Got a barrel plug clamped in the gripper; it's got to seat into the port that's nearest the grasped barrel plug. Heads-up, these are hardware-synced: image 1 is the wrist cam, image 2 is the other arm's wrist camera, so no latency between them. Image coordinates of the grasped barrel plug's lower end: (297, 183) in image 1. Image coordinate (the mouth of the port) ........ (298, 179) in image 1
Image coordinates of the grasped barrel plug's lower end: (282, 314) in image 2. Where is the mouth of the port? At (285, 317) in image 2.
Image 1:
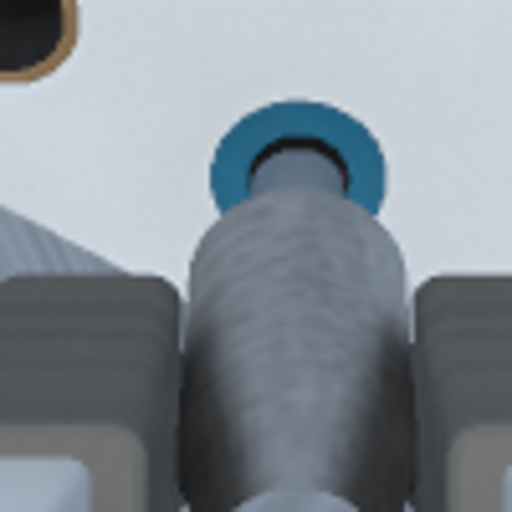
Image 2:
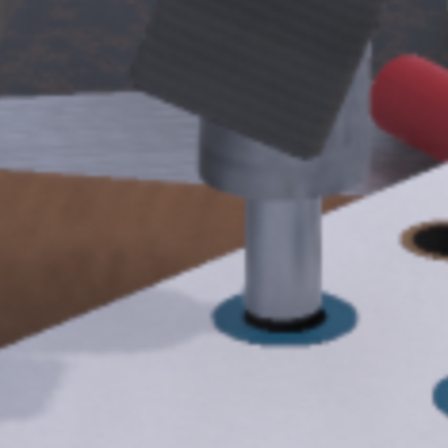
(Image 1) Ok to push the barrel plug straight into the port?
Yes. It's lined up and straight, so guide it straight in.
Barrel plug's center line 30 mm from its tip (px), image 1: (296, 493)
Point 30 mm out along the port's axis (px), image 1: (294, 484)
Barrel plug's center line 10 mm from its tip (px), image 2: (283, 182)
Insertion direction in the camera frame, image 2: [-0.03, 0.97, 0.23]
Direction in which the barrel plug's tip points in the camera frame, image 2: [-0.02, 0.97, 0.23]
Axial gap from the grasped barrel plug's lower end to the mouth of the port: 0.2 mm
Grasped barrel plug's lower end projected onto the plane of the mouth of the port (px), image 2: (282, 316)
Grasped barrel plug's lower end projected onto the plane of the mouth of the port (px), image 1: (297, 182)
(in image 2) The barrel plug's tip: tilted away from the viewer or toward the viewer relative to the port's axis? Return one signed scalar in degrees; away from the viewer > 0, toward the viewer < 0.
0
